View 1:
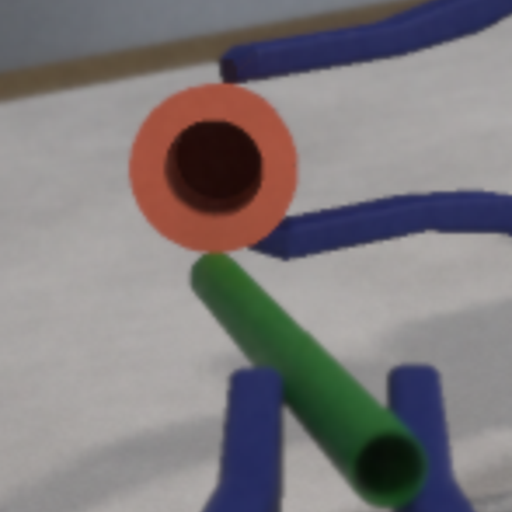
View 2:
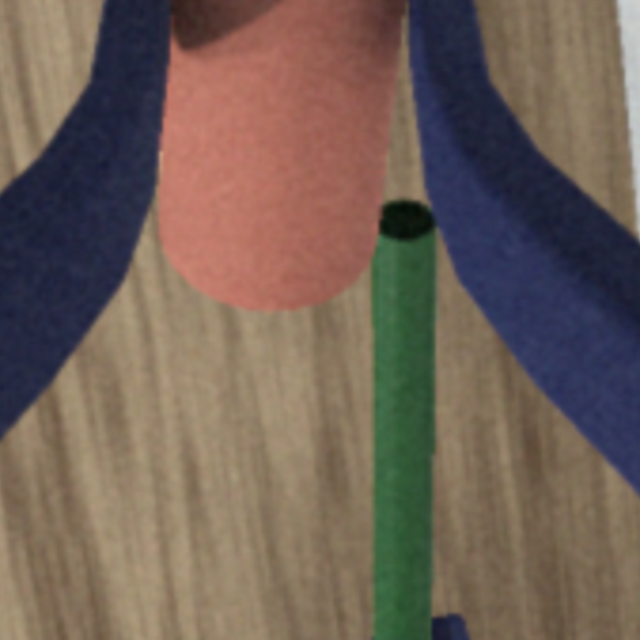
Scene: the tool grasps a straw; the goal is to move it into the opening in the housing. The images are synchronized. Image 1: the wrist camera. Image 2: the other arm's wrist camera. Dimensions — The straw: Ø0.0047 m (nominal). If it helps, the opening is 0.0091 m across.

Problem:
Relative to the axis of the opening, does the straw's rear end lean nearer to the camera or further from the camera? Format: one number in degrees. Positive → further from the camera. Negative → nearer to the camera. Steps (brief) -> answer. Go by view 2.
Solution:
Tip at (404, 220)
30 mm back along its center line: (403, 520)
If it were straight, that would be at (371, 475)
The difference has a component of 44.9 px nearer to the camera
At about 10.85 px/mm, that's 44.9 / 10.85 = 4.1 mm
Its rear end leans asin(4.1 / 30) = 8° that way, so its tip points further from the camera
So: -8
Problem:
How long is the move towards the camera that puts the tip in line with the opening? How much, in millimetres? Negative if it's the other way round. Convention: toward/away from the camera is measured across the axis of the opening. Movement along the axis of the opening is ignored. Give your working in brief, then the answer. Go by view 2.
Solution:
Tip at (404, 220), opening at (268, 224)
Gap along the axis ≈ 0.6 mm
Pushed straight in, it lands at (405, 214)
Its miss has a component of 25.5 px further from the camera
Scale that way ≈ 10.7 px/mm
Offset = 25.5 / 10.7 = 2.4 mm
So: 2.4
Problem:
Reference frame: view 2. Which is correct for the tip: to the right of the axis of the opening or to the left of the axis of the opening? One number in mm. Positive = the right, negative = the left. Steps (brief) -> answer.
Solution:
Tip at (404, 220), opening at (268, 224)
Gap along the axis ≈ 0.6 mm
Pushed straight in, it lands at (405, 214)
Its miss has a component of 135.2 px to the right
Scale that way ≈ 14.17 px/mm
Offset = 135.2 / 14.17 = 9.5 mm
So: 9.5
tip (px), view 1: (214, 277)
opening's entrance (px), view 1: (213, 169)
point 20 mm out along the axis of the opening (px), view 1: (209, 180)
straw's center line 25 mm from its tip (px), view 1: (258, 325)
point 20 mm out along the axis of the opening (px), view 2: (255, 402)
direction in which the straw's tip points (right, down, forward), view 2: [-0.02, -0.87, -0.49]
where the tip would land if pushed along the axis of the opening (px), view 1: (215, 276)
